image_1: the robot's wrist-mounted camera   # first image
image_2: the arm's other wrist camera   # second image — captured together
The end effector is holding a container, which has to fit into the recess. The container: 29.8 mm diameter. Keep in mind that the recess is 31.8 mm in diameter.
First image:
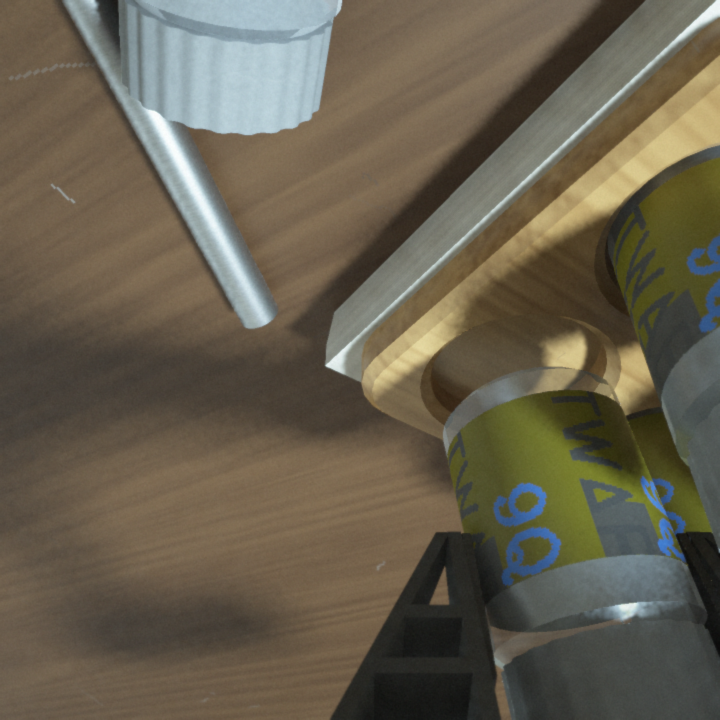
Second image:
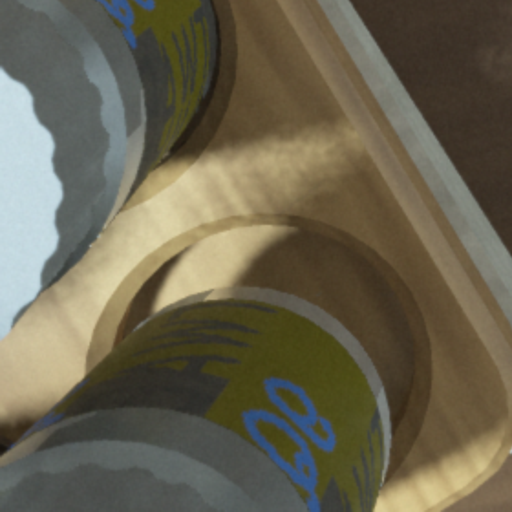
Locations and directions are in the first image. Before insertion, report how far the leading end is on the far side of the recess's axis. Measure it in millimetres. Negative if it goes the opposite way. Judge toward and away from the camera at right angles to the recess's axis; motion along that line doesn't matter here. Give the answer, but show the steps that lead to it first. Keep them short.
The first image: leading end at (526, 412), recess at (519, 383)
The second image: leading end at (243, 430), recess at (261, 378)
Let g be the gap along the axis, d the offset away from the first image's camera, and s the offset to the right in the first image
s ≈ 0.3 mm
In the first image it looks 5.0 mm out along the axis: 0.79 g + 0.62 d = 5.0
In the second image it looks 4.9 mm out along the axis: 0.45 g - 0.88 d + 0.17 s = 4.9
Solving: g = 7.6 mm, d = -1.6 mm
=> -1.6

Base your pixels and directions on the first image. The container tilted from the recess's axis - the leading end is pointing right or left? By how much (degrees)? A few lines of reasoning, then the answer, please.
Leading end at (526, 412)
30 mm back along its center line: (579, 581)
If it were straight, that would be at (557, 578)
The difference has a component of 21.1 px right
At about 7.06 px/mm, that's 21.1 / 7.06 = 3.0 mm
Its back end leans asin(3.0 / 30) = 6° that way, so its leading end points left
=> 6° left

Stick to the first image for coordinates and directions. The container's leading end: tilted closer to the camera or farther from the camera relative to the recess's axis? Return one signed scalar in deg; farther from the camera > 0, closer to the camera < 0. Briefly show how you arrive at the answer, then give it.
Leading end at (526, 412)
30 mm back along its center line: (579, 581)
If it were straight, that would be at (557, 578)
The difference has a component of 7.3 px farther from the camera
At about 2.85 px/mm, that's 7.3 / 2.85 = 2.6 mm
Its back end leans asin(2.6 / 30) = 5° that way, so its leading end points closer to the camera
=> -5

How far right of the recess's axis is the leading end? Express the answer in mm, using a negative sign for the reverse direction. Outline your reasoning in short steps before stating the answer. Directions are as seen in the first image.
Leading end at (526, 412), recess at (519, 383)
Gap along the axis ≈ 7.7 mm
Pushed straight in, it lands at (519, 377)
Its miss has a component of 1.4 px right
Scale that way ≈ 5.68 px/mm
Offset = 1.4 / 5.68 = 0.2 mm
=> 0.2
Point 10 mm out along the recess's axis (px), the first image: (527, 428)
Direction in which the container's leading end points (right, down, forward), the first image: [-0.12, -0.78, 0.61]
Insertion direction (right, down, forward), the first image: [0.00, -0.75, 0.66]
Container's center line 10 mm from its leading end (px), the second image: (215, 474)
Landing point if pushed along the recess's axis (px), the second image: (256, 393)
